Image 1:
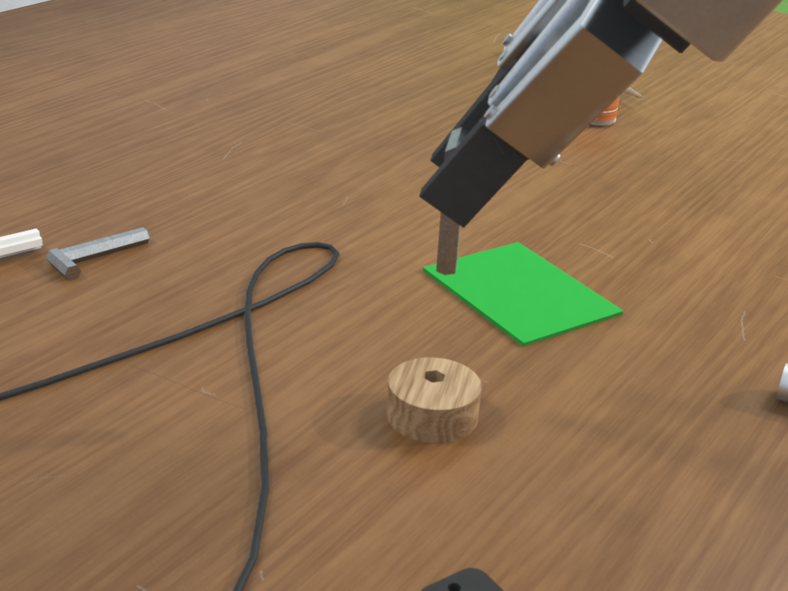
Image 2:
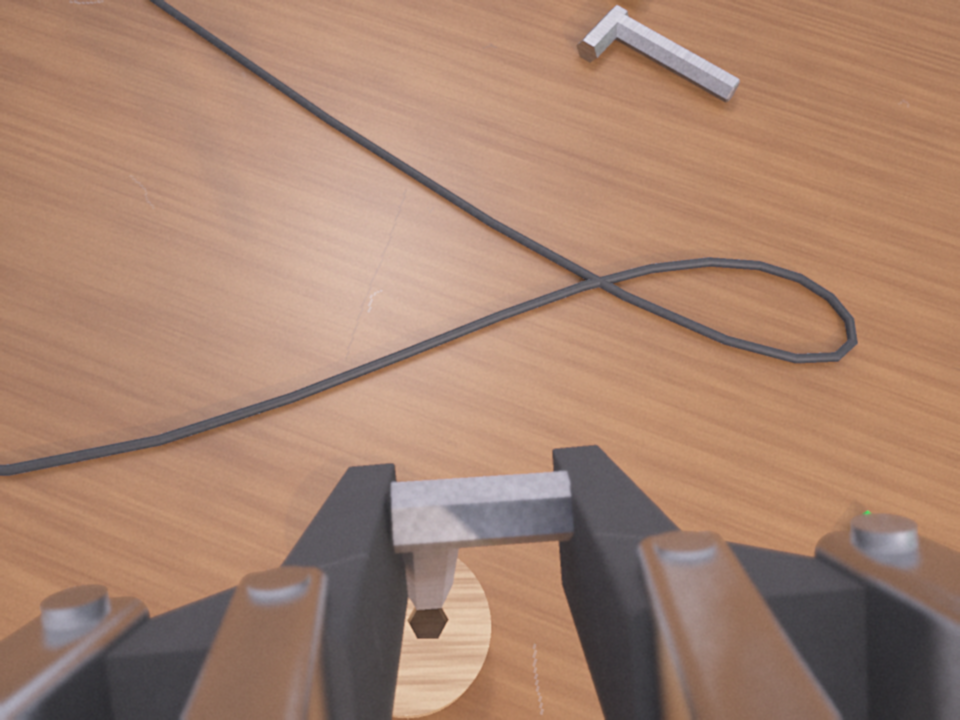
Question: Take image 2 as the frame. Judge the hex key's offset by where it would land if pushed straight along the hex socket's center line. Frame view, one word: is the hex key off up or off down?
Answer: down

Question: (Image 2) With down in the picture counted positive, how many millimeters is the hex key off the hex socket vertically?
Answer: 1.1 mm

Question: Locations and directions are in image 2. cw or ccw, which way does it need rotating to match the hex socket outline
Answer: cw

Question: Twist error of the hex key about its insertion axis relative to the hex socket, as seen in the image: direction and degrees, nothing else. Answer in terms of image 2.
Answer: counterclockwise 4°

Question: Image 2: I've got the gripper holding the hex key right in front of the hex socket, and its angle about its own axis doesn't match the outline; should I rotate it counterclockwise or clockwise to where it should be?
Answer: Rotate it 4° clockwise.
